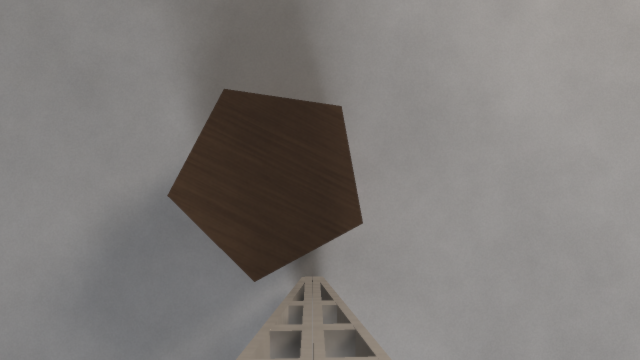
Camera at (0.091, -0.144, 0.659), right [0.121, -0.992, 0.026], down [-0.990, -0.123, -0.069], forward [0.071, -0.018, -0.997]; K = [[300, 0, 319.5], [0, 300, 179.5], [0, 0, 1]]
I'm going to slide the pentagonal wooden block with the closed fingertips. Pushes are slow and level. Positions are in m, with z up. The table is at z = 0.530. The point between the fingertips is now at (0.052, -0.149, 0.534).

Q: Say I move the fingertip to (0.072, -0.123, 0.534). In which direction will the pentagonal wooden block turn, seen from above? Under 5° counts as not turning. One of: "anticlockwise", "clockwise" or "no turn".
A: clockwise

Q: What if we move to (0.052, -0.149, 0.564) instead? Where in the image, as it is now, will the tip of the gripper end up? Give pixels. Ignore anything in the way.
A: (312, 327)
